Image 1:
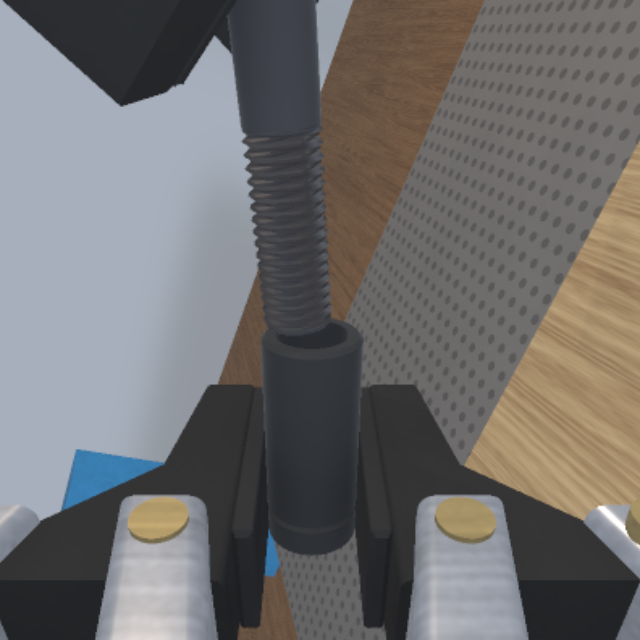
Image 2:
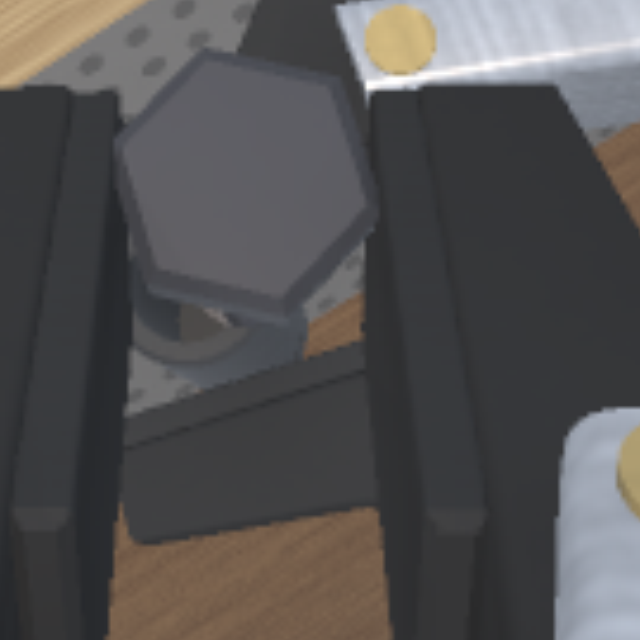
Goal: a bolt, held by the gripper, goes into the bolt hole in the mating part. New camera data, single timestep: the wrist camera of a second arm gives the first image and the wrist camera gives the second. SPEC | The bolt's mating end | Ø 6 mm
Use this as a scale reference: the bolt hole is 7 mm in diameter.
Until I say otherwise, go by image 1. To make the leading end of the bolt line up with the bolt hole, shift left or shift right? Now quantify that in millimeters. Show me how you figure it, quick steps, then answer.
Leading end at (298, 320), bolt hole at (312, 333)
Gap along the axis ≈ 2.7 mm
Pushed straight in, it lands at (298, 348)
Its miss has a component of 13.6 px left
Scale that way ≈ 10.89 px/mm
Offset = 13.6 / 10.89 = 1.2 mm
So: 1.2 mm right
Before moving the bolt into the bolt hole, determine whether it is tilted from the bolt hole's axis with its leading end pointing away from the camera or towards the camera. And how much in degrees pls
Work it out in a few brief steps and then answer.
If it were straight, the bolt would be seen about 68° from end-on
It's seen about 63° from end-on
Its rear end leans 68 - 63 = 5° towards the camera, so its leading end points away from the camera
So: 5 degrees away
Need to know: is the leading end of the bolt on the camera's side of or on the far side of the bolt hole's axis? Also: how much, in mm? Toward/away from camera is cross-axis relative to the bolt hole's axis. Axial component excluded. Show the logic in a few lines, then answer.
Image 1: leading end at (298, 320), bolt hole at (312, 333)
Image 2: leading end at (245, 274), bolt hole at (187, 281)
Let g be the gap along the axis, d the offset away from image 1's camera, and s the offset to the right in image 1
s ≈ -1.2 mm
In image 1 it looks 1.2 mm out along the axis: 0.92 g + 0.39 d = 1.2
In image 2 it looks -2.4 mm across the axis (down is positive): 0.88 d - 0.47 s = -2.4
Solving: g = 2.7 mm, d = -3.4 mm
So: 3.4 mm to the camera's side
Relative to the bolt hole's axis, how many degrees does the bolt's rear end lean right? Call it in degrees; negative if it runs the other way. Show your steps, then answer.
Leading end at (298, 320)
20 mm back along its center line: (275, 57)
If it were straight, that would be at (295, 55)
The difference has a component of 19.0 px left
At about 14.44 px/mm, that's 19.0 / 14.44 = 1.3 mm
Its rear end leans asin(1.3 / 20) = 4° that way, so its leading end points right
So: -4
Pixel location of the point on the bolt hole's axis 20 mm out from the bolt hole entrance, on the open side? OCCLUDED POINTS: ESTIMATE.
(312, 97)
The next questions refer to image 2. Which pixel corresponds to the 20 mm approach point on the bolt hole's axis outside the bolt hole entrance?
(119, 218)
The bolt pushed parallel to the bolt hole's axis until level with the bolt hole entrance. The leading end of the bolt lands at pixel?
(250, 282)
